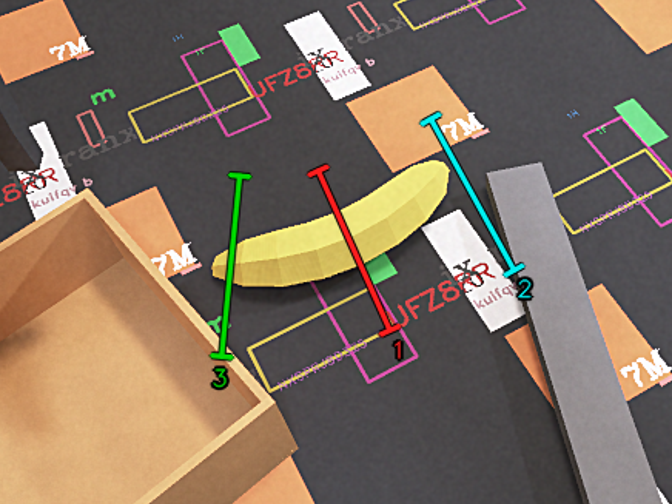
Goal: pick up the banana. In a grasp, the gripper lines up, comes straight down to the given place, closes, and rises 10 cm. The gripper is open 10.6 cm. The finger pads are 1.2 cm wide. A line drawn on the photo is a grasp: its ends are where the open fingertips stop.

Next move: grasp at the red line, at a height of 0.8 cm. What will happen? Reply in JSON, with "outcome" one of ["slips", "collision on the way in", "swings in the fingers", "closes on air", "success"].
{"outcome": "success"}
